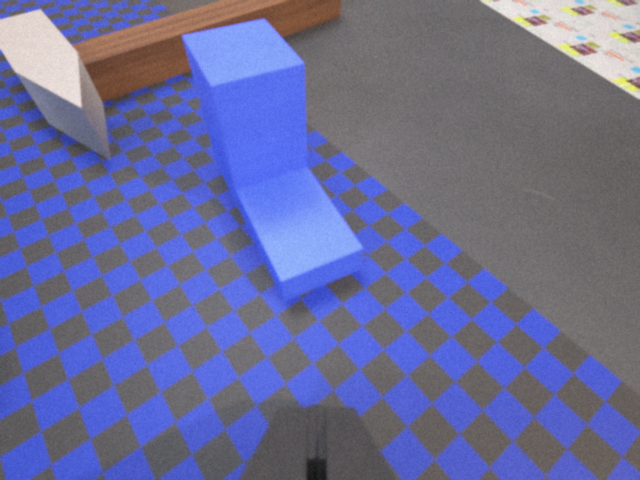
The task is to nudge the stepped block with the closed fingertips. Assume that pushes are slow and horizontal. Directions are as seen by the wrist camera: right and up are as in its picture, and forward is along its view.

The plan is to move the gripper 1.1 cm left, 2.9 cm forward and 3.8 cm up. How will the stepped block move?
It slides along with almost no turn.

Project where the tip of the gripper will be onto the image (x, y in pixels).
[283, 266]

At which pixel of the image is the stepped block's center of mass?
[262, 146]
